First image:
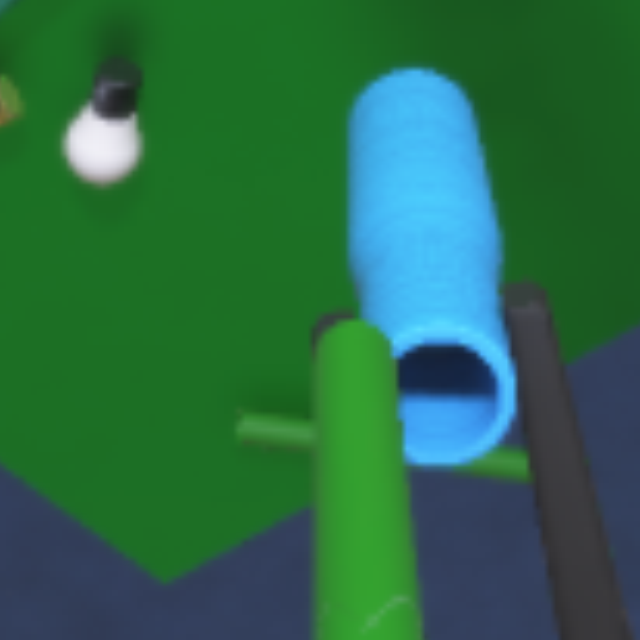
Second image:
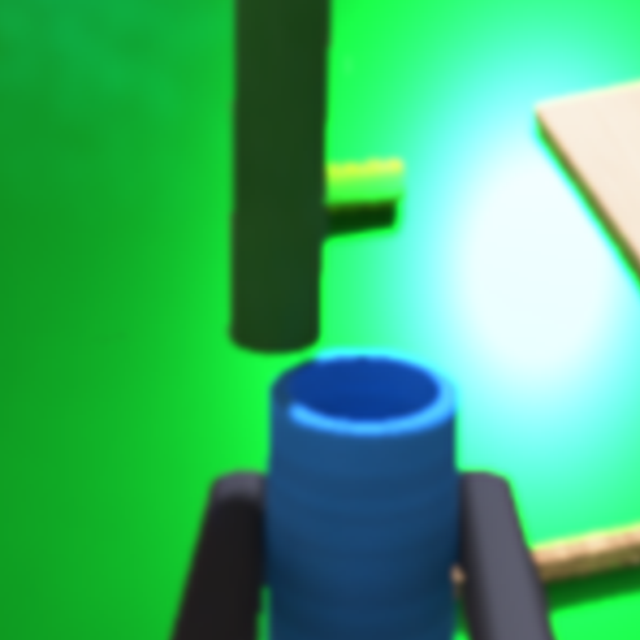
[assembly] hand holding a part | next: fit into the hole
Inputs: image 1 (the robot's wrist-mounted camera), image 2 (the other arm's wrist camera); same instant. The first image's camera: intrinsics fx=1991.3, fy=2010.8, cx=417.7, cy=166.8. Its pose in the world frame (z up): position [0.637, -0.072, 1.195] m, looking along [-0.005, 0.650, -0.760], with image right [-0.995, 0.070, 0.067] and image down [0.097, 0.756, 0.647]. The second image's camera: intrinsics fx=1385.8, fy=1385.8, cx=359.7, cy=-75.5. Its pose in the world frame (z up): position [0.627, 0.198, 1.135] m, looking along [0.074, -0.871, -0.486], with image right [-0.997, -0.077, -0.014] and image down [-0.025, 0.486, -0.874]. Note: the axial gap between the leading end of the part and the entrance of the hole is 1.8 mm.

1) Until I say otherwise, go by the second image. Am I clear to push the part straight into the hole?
Not yet. Shift the part 8.8 mm right and 7.8 mm closer to the camera. Then push it straight in.
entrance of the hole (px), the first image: [439, 398]
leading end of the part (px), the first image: [354, 358]
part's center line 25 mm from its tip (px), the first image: [359, 455]
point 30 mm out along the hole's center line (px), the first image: [452, 517]
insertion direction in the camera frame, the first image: [-0.03, -0.30, 0.95]
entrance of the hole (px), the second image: [364, 387]
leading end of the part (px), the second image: [275, 335]
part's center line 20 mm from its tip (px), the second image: [280, 143]
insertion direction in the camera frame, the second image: [-0.02, 0.99, 0.11]
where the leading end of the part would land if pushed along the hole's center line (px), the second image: [275, 353]
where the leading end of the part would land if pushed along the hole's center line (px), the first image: [354, 352]
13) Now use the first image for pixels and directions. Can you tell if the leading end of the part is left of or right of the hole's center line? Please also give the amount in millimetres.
9.8 mm left
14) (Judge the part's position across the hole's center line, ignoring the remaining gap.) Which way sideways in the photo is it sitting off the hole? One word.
left
